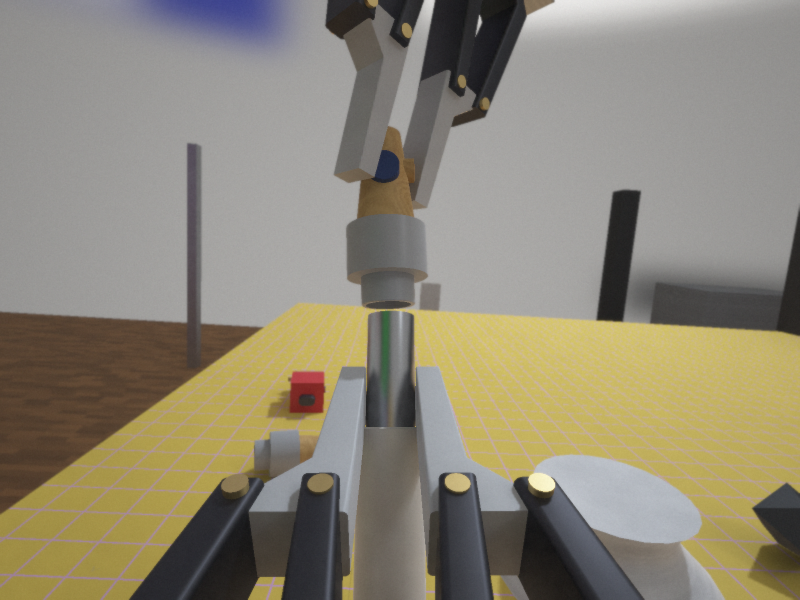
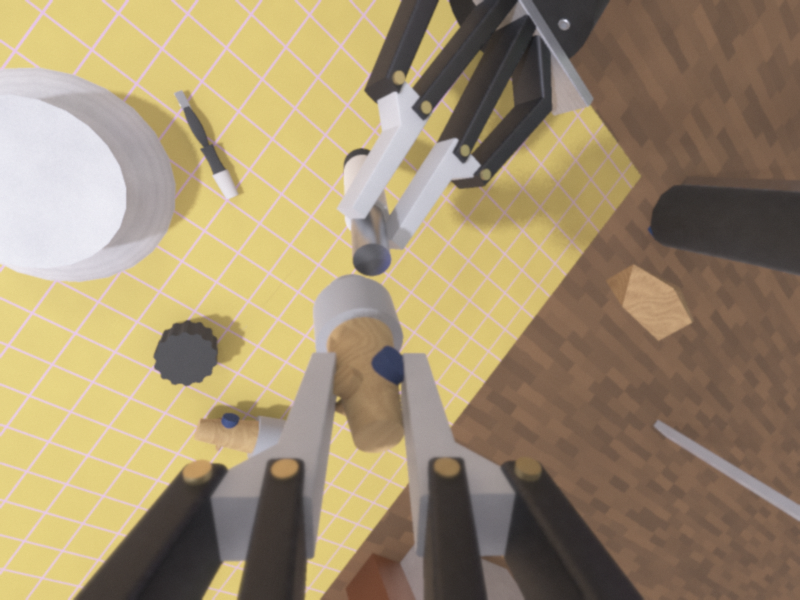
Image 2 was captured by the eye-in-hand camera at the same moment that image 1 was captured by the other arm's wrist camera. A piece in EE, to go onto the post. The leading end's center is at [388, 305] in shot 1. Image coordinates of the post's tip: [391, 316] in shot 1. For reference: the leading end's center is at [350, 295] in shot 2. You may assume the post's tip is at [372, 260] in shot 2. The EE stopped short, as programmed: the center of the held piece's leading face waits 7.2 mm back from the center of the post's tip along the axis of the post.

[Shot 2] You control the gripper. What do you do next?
Tilt the piece's tail end 6° left and 2° to the far side, pivoting on its leading end. Shift the piece 8.7 mm right and 9.7 mm to the near side. Then push it straight on.
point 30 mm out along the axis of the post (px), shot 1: [391, 226]
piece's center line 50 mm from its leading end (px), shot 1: [383, 168]
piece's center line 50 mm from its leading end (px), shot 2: [371, 398]
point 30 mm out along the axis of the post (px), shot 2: [377, 312]
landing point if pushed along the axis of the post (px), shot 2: [350, 283]
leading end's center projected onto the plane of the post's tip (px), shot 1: [388, 325]
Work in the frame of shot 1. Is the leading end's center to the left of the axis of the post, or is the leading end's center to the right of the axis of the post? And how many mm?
left, 0.9 mm
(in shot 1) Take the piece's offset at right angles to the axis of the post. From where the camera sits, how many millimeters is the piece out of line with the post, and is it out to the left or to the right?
0.9 mm, to the left
